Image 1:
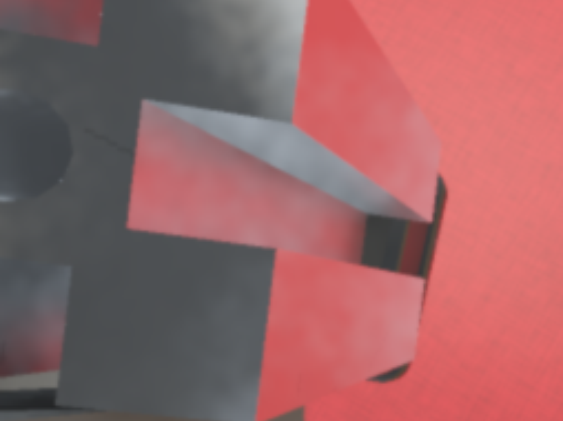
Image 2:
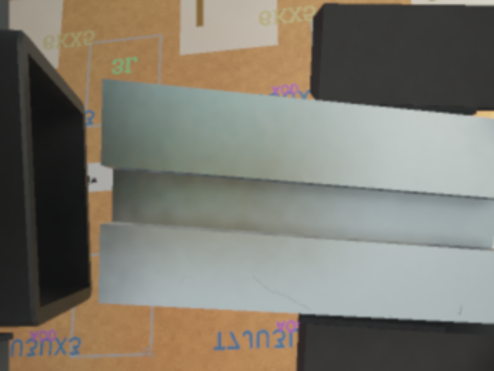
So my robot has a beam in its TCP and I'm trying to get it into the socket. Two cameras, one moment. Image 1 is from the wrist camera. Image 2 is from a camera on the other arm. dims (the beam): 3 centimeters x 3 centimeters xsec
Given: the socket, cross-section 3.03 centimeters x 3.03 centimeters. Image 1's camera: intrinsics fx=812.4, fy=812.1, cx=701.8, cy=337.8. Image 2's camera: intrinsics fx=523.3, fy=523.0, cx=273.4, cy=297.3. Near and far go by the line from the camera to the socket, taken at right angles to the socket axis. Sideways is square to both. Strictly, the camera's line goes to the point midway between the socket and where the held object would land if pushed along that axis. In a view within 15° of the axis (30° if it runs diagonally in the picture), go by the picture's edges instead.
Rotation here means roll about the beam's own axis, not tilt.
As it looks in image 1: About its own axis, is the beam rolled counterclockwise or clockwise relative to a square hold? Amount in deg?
8° clockwise
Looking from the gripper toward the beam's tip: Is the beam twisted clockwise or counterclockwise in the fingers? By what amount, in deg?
8° clockwise
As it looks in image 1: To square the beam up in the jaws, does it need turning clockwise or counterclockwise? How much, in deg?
8° counterclockwise
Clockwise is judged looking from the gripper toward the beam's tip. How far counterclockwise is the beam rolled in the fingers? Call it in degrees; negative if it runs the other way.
-8
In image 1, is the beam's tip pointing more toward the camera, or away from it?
away
